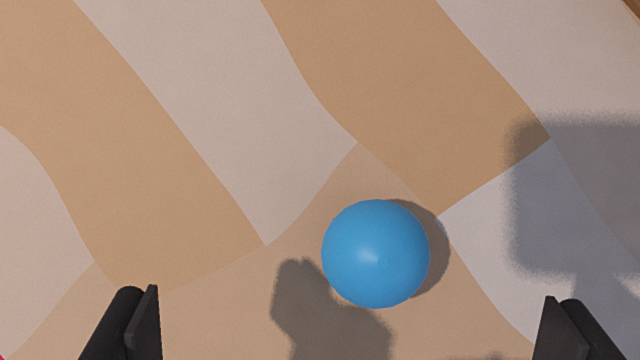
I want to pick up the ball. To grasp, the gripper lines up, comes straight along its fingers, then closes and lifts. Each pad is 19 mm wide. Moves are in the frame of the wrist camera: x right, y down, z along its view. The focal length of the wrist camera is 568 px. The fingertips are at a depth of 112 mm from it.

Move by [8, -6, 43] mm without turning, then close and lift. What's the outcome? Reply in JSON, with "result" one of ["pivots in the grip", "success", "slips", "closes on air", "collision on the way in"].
{"result": "success"}
